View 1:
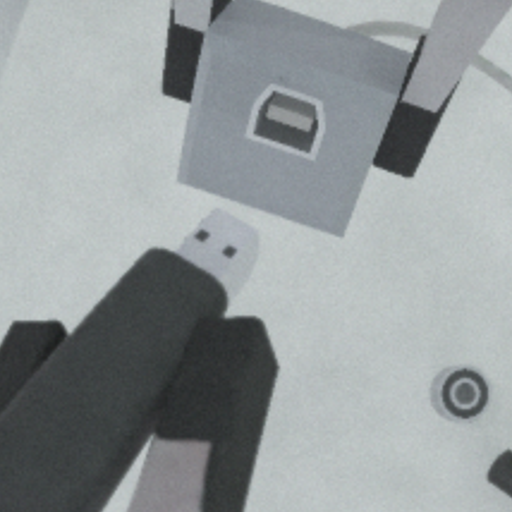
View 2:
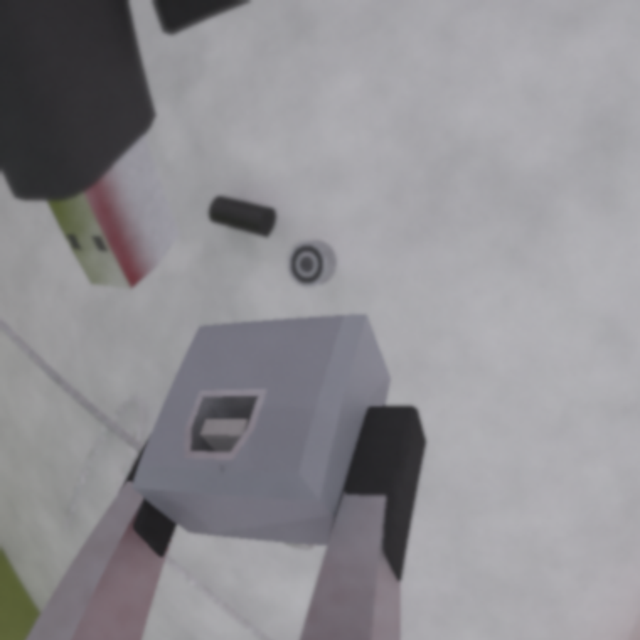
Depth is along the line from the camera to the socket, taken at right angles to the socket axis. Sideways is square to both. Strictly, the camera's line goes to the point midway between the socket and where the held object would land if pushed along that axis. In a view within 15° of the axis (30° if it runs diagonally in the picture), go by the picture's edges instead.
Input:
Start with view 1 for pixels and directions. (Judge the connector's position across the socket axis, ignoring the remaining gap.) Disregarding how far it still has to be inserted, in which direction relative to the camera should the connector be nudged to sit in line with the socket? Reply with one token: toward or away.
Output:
toward
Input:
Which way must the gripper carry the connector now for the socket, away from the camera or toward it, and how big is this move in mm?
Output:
Toward the camera, 2.8 mm.
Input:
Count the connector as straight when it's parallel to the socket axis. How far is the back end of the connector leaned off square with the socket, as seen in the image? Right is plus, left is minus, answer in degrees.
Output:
-11°
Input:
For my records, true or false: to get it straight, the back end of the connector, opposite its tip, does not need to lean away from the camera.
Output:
False
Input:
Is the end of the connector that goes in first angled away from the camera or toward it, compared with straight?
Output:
away
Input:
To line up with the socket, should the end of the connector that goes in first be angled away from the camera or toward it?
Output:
toward
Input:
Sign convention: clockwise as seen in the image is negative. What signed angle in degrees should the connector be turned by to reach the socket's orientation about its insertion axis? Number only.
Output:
6
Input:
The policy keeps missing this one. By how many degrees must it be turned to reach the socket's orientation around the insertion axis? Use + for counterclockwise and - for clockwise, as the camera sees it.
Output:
6°
